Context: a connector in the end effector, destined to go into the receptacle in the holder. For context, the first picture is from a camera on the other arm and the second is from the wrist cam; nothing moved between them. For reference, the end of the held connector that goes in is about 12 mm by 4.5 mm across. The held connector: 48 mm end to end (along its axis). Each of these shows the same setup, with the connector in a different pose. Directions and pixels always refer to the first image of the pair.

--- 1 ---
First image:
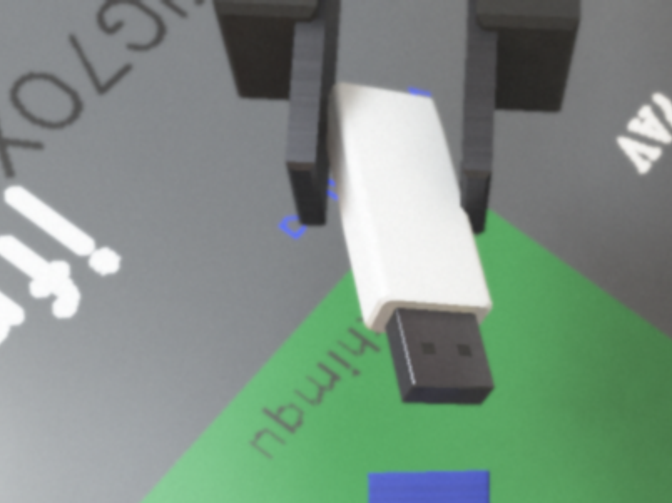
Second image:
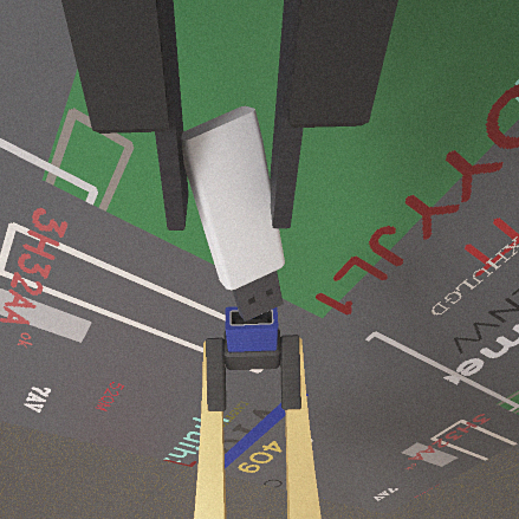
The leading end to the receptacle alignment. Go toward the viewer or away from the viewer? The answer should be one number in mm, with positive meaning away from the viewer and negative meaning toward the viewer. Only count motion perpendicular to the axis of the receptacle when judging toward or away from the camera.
4.5
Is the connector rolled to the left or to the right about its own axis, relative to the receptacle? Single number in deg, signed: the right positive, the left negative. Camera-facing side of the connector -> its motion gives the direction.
25
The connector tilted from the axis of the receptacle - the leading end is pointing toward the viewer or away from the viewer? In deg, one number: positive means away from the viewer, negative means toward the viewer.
-17

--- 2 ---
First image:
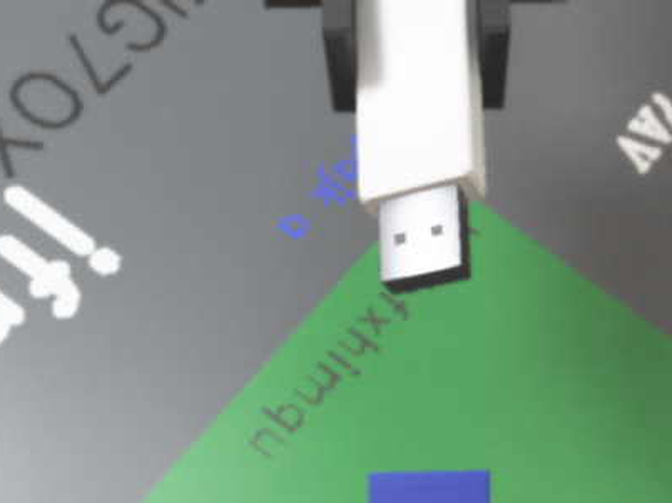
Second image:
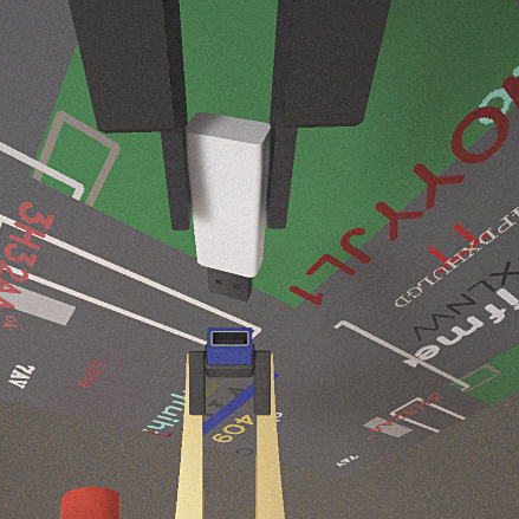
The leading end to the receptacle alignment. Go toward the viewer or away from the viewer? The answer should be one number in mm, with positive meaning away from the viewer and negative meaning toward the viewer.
-1.4
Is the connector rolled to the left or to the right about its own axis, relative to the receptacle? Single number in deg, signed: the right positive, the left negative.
-20
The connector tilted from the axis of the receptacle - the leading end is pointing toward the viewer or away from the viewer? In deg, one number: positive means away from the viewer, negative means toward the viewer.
-8
